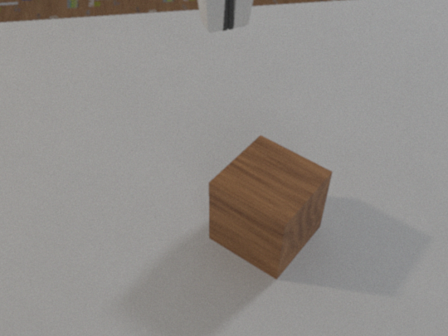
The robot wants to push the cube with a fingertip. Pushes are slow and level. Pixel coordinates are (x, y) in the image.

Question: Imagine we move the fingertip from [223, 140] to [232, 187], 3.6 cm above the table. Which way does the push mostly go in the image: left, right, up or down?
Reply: down

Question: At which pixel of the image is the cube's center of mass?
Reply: [268, 206]

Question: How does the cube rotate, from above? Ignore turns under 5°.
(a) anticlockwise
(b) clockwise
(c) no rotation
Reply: a
